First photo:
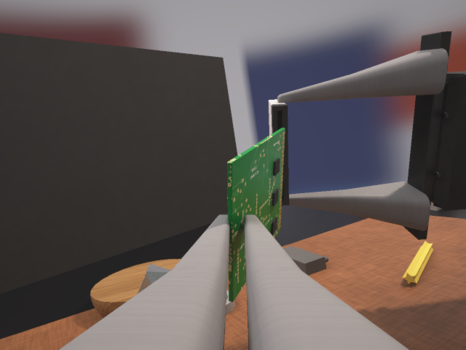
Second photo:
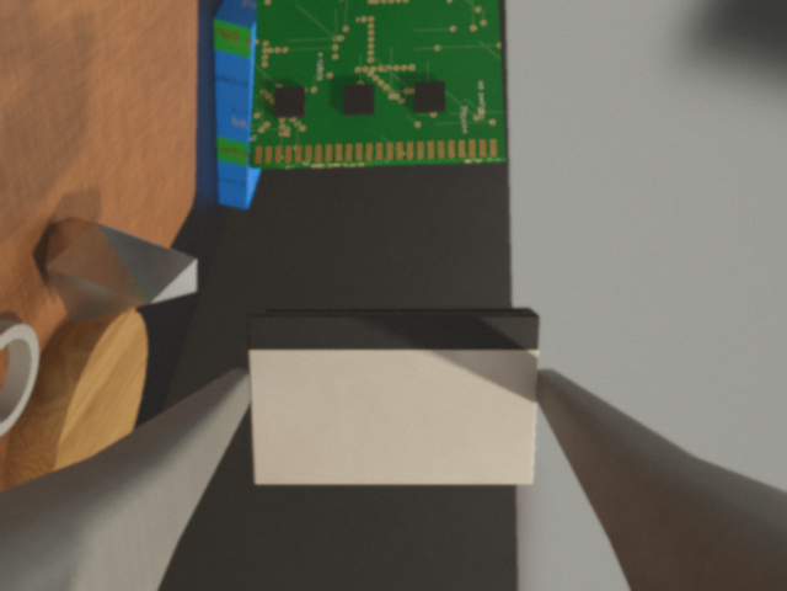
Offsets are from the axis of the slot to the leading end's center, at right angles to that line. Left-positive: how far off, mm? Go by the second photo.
4 mm

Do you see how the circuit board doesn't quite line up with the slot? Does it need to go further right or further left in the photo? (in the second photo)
It needs to go further right.

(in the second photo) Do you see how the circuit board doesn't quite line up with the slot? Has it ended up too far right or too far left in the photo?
It's ended up too far left.

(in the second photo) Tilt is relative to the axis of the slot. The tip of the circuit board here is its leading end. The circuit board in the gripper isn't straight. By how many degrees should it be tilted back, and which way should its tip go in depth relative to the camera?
21°, tip away from the camera

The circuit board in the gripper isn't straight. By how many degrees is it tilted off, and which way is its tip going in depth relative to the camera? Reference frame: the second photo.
21°, tip toward the camera

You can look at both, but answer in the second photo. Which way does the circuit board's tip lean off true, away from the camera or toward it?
Toward

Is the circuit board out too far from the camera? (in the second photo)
Yes
